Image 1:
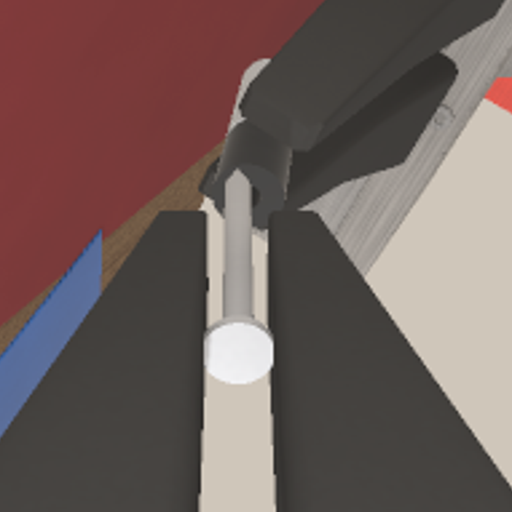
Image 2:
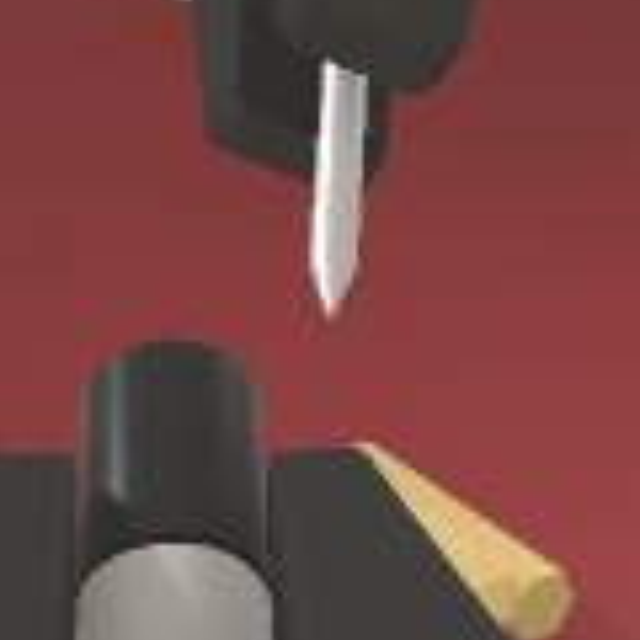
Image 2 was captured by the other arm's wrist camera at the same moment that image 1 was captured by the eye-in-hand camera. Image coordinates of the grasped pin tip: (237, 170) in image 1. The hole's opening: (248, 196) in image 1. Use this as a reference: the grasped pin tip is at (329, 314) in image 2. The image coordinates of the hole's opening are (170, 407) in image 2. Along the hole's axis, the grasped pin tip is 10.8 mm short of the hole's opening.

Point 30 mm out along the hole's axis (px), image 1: (213, 359)
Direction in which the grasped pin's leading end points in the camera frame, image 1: [0.00, -0.47, 0.88]
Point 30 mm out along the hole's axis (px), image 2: (163, 43)
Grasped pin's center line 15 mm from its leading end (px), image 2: (342, 123)
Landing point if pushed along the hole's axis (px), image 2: (344, 461)
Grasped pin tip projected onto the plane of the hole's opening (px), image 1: (248, 124)

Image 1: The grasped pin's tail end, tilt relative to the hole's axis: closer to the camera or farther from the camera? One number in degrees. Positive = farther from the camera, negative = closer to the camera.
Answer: -5

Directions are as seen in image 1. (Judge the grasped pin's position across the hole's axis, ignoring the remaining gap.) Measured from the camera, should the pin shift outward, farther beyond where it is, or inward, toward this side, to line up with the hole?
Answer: Outward

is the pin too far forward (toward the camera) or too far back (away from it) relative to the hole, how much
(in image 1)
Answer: too far forward, 8.9 mm
